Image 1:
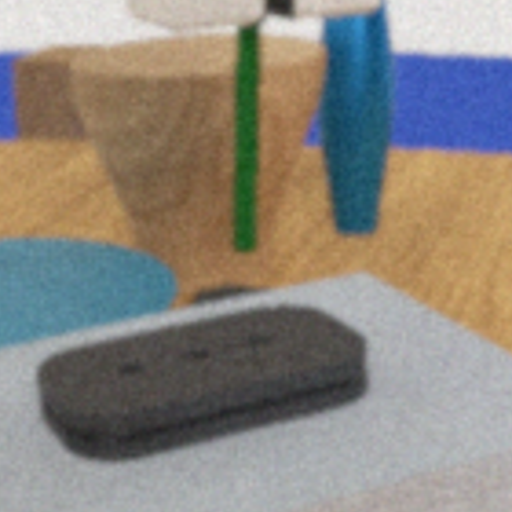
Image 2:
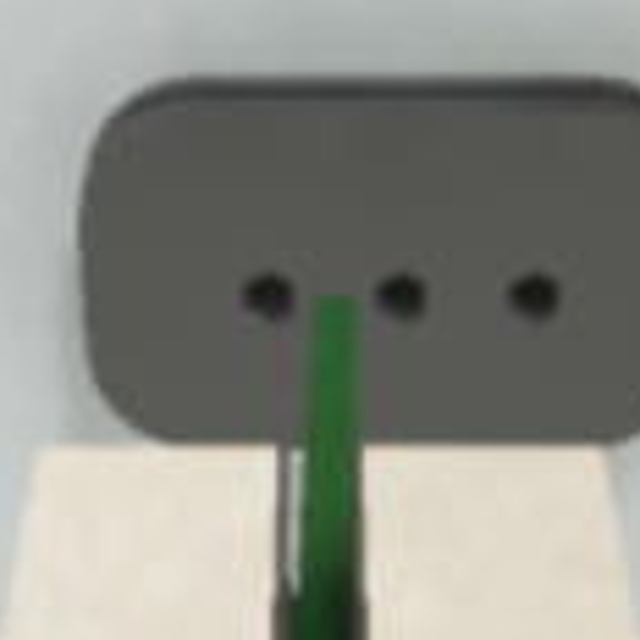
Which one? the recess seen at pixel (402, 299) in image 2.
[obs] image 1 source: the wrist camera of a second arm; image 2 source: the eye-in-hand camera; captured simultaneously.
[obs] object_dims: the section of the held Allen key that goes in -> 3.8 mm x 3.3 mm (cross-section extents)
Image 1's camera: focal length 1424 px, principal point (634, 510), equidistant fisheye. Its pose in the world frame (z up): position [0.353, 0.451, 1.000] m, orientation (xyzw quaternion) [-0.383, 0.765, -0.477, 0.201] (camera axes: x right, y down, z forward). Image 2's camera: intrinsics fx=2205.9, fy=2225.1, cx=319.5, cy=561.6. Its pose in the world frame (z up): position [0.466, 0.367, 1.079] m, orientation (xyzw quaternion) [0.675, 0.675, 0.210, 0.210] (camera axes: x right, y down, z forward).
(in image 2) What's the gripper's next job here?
Tilt the held Allen key's rear end 3° away from the camera, pivoting on its tip. Shift the held Allen key 0.0053 m right and 0.0087 m away from the camera. Then push it straight in.
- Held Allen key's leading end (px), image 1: (245, 250)
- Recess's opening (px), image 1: (196, 353)
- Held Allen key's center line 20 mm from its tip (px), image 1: (246, 121)
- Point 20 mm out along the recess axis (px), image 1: (189, 232)
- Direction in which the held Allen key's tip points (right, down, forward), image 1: [-0.11, 0.87, 0.48]
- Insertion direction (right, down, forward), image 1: [-0.06, 0.88, 0.46]
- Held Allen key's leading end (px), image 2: (334, 313)
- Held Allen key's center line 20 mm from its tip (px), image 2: (329, 446)
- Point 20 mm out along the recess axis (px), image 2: (410, 426)
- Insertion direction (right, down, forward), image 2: [0.00, -0.57, 0.82]
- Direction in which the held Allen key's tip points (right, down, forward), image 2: [0.02, -0.53, 0.85]
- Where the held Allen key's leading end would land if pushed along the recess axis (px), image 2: (333, 205)
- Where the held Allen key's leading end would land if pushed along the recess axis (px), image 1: (250, 362)
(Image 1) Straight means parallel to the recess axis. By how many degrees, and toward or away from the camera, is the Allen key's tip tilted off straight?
2 degrees, away from the camera.
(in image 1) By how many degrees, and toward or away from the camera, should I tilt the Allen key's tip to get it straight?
2 degrees, toward the camera.
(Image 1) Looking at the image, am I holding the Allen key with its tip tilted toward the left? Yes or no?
Yes
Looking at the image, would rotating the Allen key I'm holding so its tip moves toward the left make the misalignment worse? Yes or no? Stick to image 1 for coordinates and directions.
Yes
